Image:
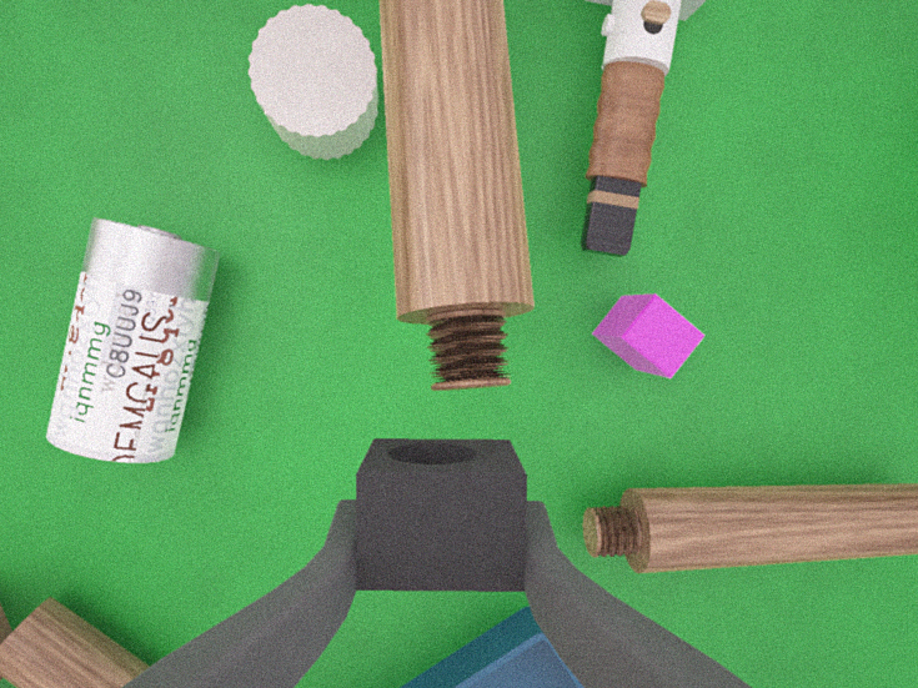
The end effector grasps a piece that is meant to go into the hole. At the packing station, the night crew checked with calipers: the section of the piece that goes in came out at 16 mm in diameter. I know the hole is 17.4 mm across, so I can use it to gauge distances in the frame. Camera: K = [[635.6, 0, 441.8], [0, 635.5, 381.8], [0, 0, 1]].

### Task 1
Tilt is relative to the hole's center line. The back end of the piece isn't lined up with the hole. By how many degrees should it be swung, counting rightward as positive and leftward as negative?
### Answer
+4.9°

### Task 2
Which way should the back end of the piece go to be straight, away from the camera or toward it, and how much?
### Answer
Toward the camera, 9.4 degrees.

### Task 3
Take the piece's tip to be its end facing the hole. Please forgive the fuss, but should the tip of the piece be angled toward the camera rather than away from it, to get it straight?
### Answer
No

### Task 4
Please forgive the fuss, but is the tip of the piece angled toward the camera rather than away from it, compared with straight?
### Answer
Yes

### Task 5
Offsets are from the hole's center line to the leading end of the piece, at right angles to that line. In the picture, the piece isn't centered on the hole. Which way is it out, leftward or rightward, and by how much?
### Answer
Rightward, 7.2 mm
